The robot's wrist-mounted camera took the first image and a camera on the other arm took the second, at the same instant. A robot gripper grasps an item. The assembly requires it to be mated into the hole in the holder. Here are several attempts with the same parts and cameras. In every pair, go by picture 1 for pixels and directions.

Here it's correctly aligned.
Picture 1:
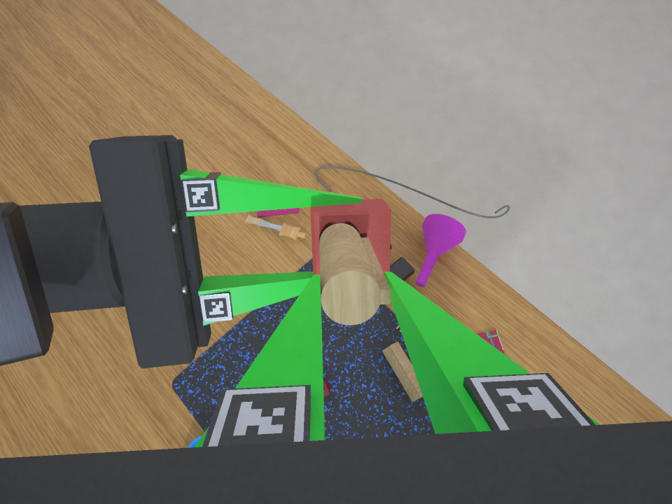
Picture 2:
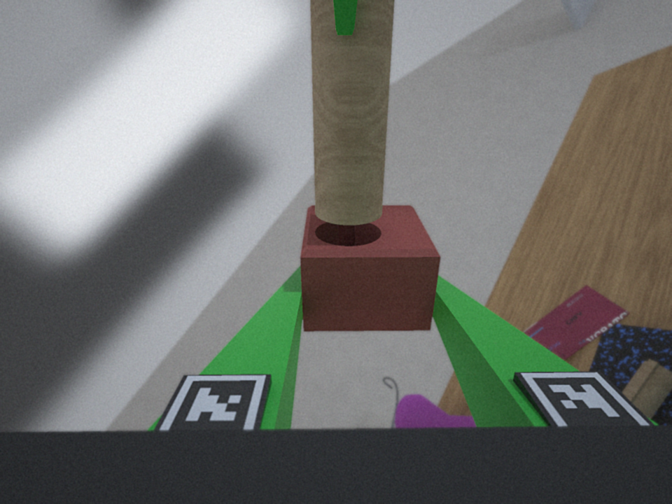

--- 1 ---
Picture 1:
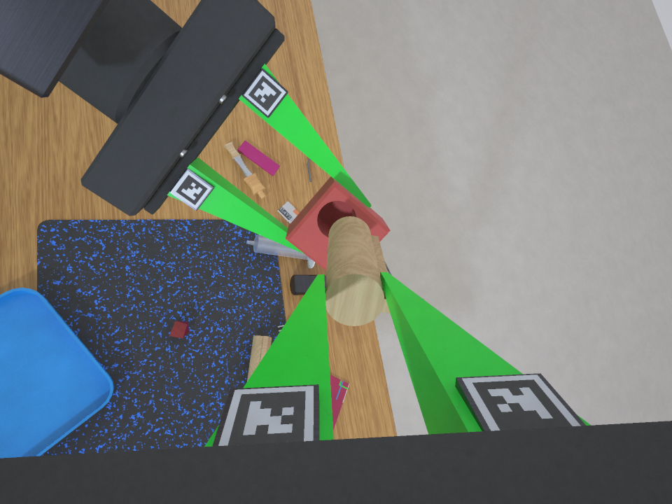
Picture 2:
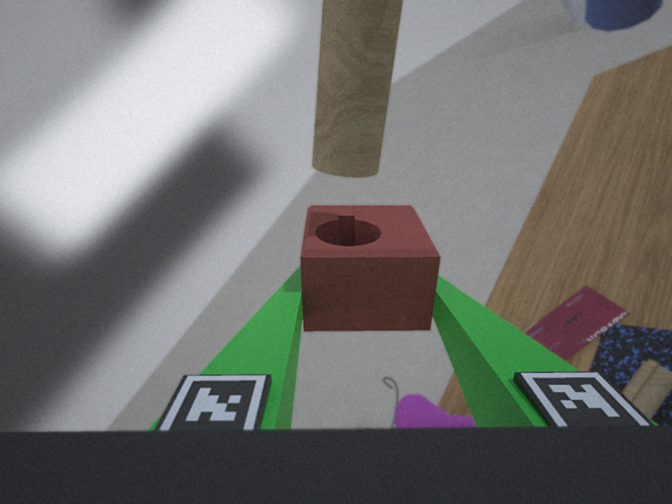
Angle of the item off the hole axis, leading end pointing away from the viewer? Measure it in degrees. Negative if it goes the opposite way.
-3.4

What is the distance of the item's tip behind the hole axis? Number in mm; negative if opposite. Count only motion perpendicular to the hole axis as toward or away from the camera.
4.7

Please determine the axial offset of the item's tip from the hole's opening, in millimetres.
20.1 mm

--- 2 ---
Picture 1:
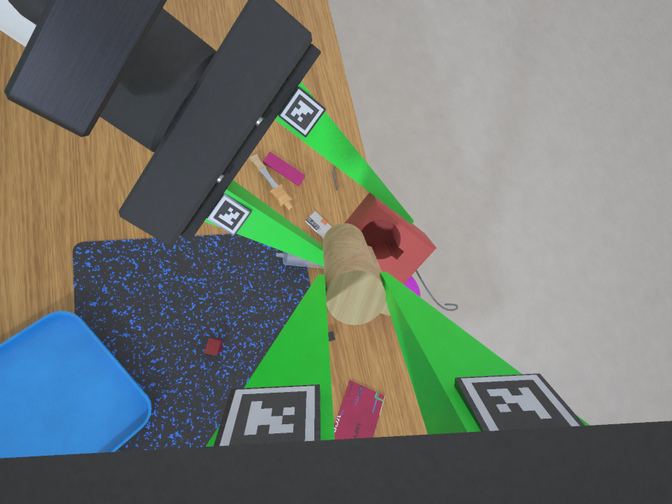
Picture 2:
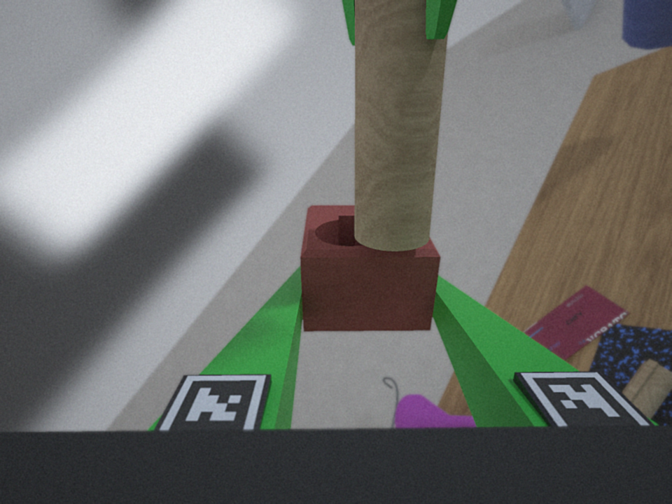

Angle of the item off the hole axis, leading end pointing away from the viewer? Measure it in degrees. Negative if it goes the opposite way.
-0.8

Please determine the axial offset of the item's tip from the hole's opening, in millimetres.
5.5 mm

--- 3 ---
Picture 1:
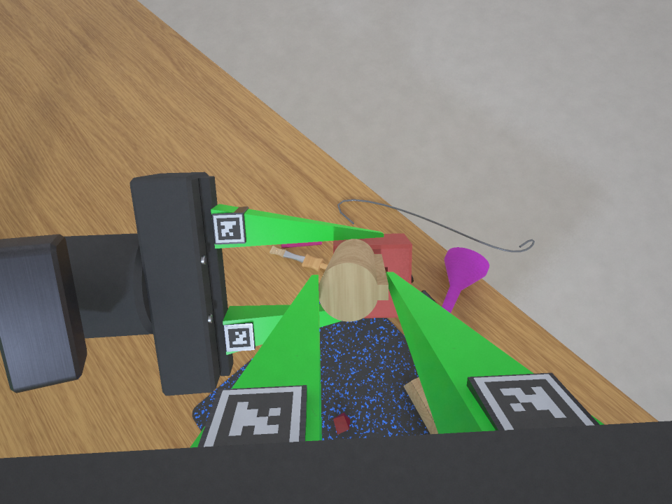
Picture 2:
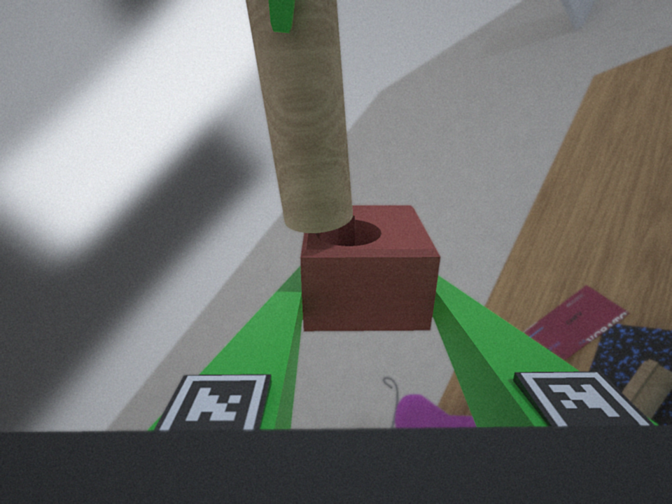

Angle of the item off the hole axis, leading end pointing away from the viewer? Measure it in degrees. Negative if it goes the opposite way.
5.8

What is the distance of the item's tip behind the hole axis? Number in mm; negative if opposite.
-10.2

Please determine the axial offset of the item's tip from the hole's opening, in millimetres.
7.1 mm
